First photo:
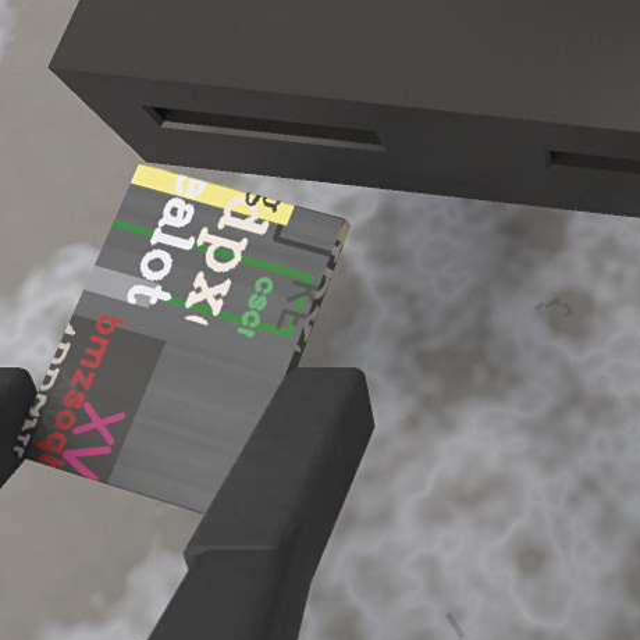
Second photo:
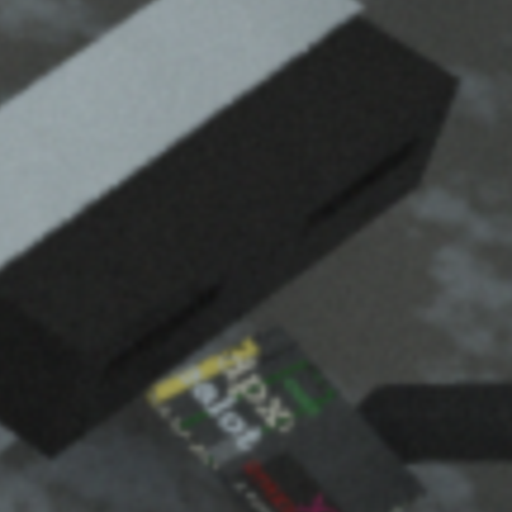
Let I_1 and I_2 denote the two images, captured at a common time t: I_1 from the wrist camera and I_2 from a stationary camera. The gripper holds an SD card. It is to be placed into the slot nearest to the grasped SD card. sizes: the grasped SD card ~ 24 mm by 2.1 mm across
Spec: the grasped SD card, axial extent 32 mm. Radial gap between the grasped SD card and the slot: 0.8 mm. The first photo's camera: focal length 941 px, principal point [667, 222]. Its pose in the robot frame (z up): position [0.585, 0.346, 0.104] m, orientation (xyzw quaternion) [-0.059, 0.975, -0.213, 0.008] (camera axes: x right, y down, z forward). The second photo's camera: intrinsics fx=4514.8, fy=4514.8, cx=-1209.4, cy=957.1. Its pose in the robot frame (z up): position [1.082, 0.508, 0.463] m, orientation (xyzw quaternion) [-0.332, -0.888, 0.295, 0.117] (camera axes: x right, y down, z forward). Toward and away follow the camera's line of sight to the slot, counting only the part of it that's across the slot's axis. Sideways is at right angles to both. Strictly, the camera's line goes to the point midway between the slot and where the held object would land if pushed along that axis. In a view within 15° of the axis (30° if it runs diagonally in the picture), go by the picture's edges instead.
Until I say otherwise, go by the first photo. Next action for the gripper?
Swing the SD card's tail end 3.0 degrees right and 13.0 degrees closer to the camera, pivoting on its leading end. Then push it straight in.
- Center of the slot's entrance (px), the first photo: [265, 129]
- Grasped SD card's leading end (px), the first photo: [245, 193]
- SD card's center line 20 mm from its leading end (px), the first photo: [172, 372]
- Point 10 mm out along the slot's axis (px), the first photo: [238, 208]
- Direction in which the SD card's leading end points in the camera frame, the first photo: [0.27, -0.93, 0.24]
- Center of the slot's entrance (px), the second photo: [163, 330]
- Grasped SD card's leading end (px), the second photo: [212, 359]
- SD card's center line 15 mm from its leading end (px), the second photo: [281, 438]
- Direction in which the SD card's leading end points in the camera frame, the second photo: [-0.52, -0.77, 0.36]
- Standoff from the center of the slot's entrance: 8.2 mm
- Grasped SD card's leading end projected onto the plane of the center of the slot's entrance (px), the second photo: [166, 327]
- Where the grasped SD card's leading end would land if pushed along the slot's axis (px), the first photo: [267, 128]
